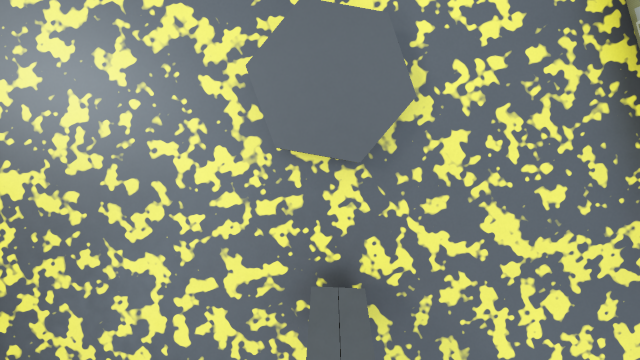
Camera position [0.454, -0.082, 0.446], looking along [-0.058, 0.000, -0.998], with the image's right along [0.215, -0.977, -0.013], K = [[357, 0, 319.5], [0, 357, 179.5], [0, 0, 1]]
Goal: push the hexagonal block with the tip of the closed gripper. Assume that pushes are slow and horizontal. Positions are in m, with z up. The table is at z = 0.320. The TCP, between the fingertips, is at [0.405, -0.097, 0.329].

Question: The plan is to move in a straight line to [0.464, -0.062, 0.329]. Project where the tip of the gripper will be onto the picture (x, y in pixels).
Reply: [271, 117]

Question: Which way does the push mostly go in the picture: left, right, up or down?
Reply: up

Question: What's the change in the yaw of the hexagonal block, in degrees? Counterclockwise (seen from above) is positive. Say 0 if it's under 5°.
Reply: -26
